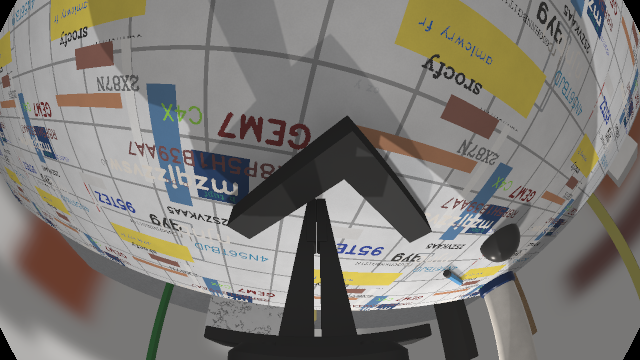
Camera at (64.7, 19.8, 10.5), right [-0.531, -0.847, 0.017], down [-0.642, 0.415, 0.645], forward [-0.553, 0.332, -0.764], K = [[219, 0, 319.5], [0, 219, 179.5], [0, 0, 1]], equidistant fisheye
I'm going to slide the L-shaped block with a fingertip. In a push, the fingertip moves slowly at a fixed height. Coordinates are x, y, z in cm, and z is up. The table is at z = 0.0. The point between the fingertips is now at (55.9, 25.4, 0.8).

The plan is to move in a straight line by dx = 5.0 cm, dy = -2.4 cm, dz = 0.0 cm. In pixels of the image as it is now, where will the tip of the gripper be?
(302, 127)

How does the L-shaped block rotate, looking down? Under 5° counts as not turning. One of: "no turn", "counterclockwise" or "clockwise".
clockwise
